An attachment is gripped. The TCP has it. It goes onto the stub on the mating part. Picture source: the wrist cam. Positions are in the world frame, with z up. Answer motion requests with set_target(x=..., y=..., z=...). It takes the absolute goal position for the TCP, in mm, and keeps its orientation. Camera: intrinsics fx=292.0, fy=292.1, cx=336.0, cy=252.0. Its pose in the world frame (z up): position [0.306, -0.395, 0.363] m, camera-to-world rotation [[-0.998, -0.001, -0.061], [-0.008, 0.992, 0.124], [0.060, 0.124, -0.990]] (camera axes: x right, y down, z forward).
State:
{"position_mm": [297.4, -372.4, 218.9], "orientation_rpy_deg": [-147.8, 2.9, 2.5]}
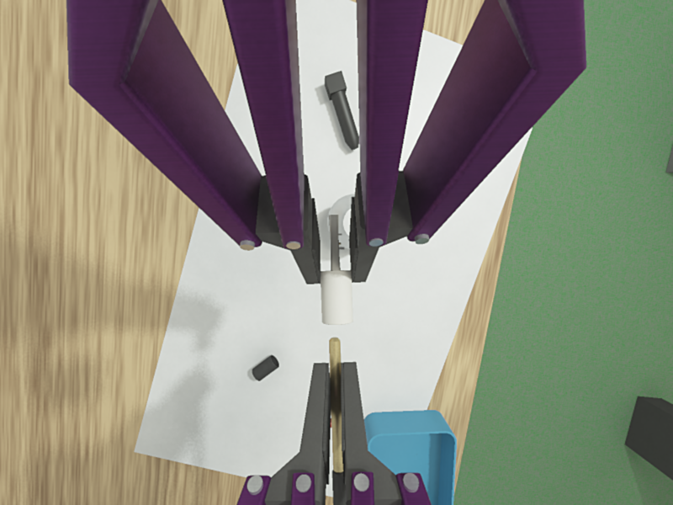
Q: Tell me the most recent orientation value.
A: [-147.8, 2.9, 2.5]
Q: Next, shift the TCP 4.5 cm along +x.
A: set_target(x=342.4, y=-372.4, z=218.9)
